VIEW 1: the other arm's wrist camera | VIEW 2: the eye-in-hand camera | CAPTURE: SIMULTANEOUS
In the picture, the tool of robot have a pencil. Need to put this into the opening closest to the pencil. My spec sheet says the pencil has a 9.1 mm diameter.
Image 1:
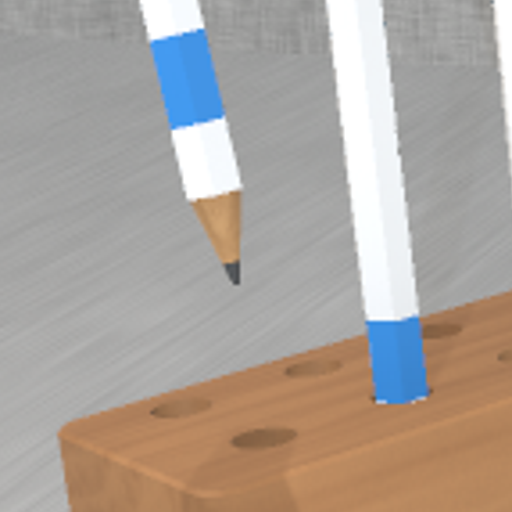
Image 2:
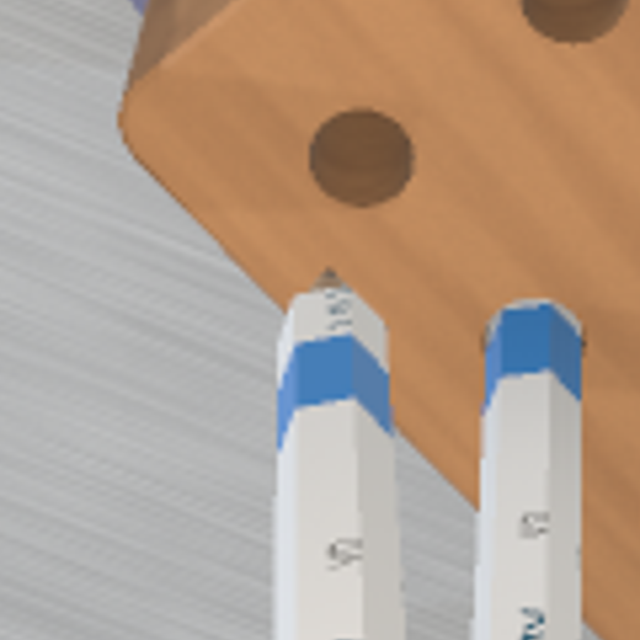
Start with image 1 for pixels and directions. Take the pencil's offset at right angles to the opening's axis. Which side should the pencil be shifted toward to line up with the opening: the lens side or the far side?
the far side
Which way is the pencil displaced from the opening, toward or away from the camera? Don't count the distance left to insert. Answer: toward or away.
toward
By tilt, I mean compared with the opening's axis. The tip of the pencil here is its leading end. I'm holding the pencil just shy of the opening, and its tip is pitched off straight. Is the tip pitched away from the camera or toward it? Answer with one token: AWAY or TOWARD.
TOWARD
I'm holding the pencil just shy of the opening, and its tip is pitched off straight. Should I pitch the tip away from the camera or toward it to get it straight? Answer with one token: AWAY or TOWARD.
AWAY
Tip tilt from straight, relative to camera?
5.5° toward the camera.
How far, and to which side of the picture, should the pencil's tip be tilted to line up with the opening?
5.4° to the left
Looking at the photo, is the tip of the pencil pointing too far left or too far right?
It's pointing too far right.
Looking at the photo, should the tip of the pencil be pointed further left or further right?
It should be pointed further left.
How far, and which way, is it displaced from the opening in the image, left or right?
0.9 mm left
